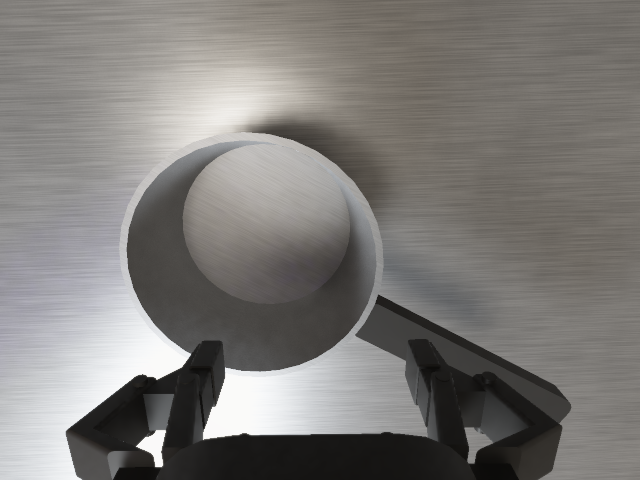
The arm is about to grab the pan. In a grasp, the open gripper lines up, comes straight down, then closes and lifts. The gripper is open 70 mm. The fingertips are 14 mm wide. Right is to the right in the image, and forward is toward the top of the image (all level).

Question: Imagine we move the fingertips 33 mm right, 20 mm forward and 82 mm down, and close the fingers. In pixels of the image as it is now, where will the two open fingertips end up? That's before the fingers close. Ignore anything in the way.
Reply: [311, 241] and [435, 240]

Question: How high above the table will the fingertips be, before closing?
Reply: 35 mm

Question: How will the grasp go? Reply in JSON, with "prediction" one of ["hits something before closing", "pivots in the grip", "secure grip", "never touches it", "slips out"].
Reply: {"prediction": "secure grip"}
